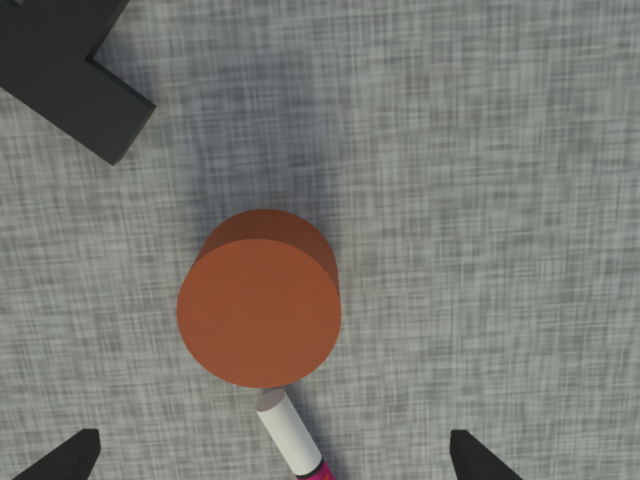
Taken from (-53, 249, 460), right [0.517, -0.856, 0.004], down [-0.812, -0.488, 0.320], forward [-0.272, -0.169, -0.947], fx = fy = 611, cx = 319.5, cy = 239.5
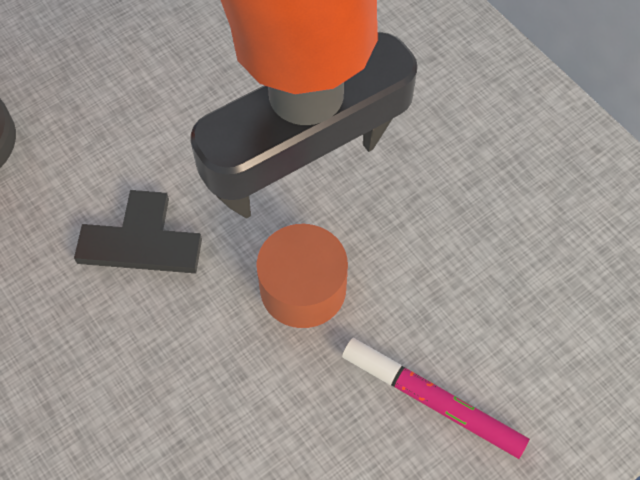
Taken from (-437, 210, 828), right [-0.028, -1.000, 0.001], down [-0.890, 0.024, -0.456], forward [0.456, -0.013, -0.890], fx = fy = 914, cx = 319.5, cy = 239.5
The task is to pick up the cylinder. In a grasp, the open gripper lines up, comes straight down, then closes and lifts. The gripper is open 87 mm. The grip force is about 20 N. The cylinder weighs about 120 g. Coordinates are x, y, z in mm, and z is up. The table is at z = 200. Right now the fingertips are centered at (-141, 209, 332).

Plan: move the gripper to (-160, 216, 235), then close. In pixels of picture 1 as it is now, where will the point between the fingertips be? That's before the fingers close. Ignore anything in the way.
(251, 316)

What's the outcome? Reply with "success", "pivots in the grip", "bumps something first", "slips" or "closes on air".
success
